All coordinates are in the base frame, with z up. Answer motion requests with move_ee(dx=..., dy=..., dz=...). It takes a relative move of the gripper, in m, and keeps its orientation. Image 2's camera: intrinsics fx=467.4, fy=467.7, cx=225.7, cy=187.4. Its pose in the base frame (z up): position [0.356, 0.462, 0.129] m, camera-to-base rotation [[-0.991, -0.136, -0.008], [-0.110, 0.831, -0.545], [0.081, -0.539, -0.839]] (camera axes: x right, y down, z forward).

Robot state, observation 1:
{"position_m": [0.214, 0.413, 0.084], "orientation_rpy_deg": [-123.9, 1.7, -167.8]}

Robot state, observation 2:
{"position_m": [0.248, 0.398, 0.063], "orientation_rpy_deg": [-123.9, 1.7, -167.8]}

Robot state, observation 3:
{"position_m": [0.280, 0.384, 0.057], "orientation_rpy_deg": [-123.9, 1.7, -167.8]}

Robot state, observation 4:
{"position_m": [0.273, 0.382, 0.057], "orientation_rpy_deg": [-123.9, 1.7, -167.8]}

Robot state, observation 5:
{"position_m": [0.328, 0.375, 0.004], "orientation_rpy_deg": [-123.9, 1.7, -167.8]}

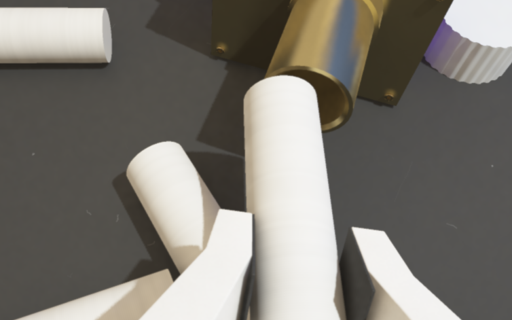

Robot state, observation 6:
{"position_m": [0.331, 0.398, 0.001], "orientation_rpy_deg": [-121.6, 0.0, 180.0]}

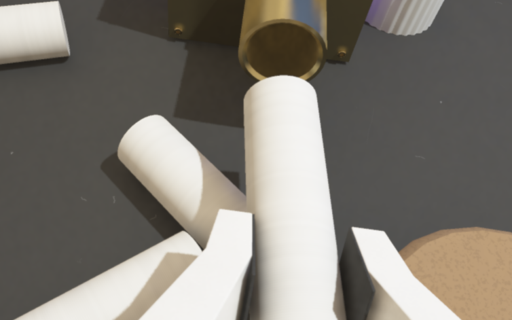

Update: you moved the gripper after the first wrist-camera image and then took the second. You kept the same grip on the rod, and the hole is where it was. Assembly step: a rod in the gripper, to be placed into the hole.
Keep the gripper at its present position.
move_ee(dx=0.000, dy=0.000, dz=0.000)

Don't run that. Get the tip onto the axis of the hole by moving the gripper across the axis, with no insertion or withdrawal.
move_ee(dx=0.000, dy=0.000, dz=-0.002)

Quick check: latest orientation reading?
[-121.6, 0.0, 180.0]

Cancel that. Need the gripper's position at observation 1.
[0.214, 0.413, 0.084]
